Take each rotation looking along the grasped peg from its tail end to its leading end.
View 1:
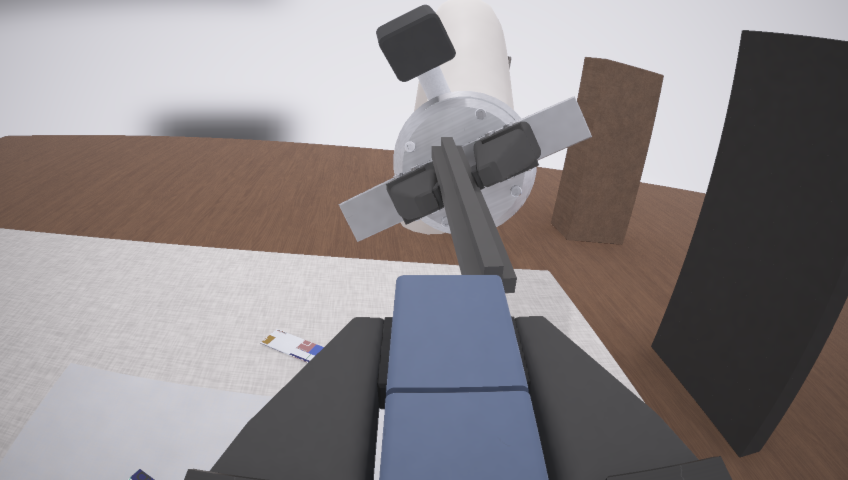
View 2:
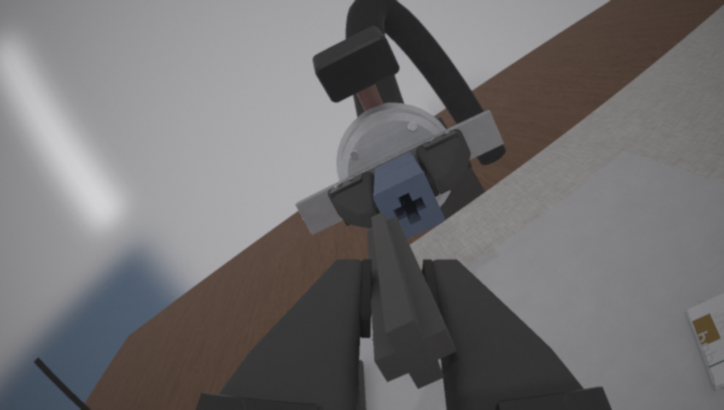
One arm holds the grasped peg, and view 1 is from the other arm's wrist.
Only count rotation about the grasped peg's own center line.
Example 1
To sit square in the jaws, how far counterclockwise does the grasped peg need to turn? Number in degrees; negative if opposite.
-27
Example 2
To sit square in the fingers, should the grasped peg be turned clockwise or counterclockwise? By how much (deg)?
Clockwise, 27 degrees
